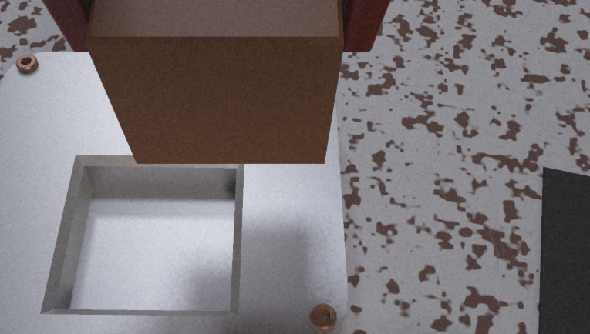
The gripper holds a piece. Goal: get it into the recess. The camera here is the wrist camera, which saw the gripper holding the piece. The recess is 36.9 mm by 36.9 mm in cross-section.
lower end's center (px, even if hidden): [233, 87]
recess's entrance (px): [150, 229]
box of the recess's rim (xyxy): [51, 161, 236, 307]
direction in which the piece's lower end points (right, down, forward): [0.00, 0.42, 0.91]
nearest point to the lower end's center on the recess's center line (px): [115, 107]
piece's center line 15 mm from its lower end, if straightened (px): [229, 21]
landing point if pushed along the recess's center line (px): [240, 211]
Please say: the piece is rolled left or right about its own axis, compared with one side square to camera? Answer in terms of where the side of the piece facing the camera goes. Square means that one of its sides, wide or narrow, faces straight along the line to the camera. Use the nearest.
left
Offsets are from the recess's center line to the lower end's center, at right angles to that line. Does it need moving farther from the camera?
No.
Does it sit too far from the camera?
Yes.
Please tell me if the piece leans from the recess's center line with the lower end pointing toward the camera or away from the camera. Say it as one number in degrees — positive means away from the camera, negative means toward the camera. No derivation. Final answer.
9
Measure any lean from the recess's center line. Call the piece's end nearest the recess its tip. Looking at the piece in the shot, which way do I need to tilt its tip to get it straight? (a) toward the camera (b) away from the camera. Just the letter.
a
